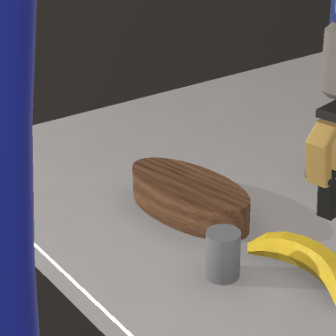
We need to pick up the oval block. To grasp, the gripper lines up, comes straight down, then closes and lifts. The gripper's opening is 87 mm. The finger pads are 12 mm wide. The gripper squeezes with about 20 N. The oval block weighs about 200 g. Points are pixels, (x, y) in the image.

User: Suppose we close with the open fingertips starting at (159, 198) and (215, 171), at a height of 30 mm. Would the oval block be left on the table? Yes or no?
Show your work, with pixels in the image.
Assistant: Way in: clear.
The fingers overlap it by 6 mm from their tips.
Width at the pads: 73 mm
Once gripped, the pads press on it head-on.
Weight: about 200 g
Center of mass: (188, 197), 4 mm horizontally from the middle of where it's gripped
The pads can hold that.
Answer: No
